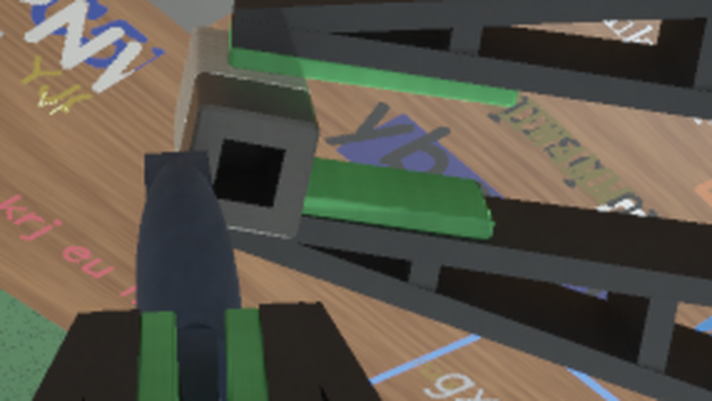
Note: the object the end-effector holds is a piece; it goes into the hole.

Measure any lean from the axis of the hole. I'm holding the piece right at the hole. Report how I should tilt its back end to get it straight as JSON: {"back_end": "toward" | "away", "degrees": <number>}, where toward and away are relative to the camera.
{"back_end": "away", "degrees": 2}

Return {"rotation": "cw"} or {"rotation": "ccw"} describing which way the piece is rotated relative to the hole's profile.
{"rotation": "ccw"}

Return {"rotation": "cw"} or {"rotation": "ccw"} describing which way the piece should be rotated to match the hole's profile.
{"rotation": "cw"}

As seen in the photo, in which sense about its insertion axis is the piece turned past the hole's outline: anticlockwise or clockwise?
anticlockwise

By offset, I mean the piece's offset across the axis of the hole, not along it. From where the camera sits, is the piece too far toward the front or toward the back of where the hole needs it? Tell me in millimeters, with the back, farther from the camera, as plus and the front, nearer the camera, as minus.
-1.9 mm

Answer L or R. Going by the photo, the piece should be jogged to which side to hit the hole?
R

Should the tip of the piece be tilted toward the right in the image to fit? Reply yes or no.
yes
